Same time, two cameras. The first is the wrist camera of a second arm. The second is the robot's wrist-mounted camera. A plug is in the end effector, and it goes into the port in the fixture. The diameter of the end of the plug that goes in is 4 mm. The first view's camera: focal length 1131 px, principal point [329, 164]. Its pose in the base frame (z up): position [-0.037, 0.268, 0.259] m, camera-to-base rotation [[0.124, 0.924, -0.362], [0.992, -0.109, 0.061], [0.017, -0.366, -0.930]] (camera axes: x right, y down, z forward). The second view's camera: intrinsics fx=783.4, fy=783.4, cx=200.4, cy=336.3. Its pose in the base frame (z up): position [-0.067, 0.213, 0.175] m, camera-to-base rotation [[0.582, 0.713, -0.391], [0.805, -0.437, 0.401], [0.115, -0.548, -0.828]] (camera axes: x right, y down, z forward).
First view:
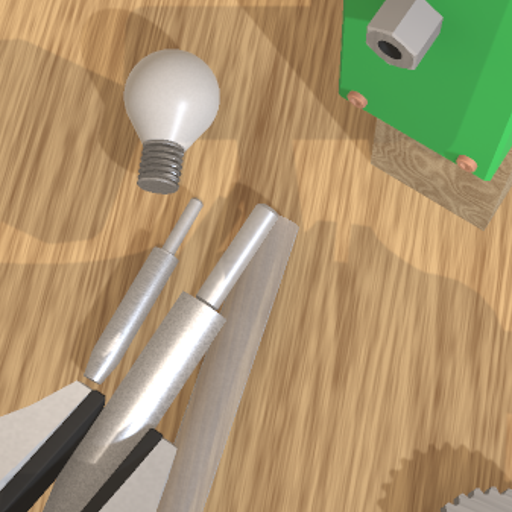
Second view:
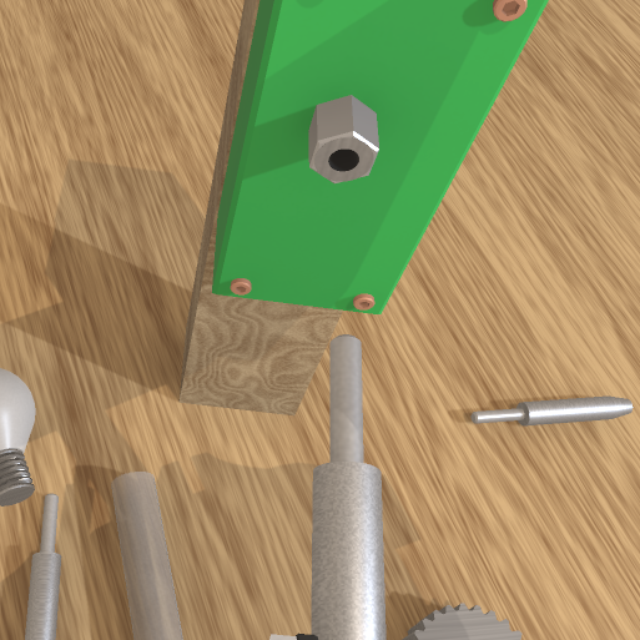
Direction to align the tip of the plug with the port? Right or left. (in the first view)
Right
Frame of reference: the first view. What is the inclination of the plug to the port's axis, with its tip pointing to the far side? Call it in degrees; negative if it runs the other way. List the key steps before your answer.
If it were straight, the plug would be seen about 75° from end-on
It's seen about 81° from end-on
Its back end leans 81 - 75 = 6° to the far side, so its tip points to the near side
So: -6
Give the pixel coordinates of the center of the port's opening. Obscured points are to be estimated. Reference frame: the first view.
[389, 49]
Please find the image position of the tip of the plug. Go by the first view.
[269, 208]
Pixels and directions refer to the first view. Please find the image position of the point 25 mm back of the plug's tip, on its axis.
[178, 344]
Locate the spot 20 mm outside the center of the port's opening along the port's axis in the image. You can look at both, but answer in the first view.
[324, 143]
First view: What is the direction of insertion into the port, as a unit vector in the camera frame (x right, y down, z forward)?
[0.54, -0.78, 0.32]
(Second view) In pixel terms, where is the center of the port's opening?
[343, 160]
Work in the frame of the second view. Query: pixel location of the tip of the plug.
[345, 339]
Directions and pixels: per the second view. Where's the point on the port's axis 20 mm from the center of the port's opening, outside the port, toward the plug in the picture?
[348, 259]
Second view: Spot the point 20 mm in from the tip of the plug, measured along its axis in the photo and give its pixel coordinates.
[346, 488]
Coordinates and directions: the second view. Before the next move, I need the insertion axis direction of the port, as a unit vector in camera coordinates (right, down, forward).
[0.07, -0.83, 0.56]
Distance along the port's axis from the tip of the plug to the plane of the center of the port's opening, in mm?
34.1 mm
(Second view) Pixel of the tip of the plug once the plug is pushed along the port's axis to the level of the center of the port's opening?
[337, 156]
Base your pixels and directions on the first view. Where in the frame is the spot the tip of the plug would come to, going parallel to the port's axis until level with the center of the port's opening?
[384, 44]
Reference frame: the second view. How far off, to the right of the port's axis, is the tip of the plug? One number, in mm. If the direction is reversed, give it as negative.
-0.9
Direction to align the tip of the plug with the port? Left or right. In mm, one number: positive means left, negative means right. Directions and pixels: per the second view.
-0.9
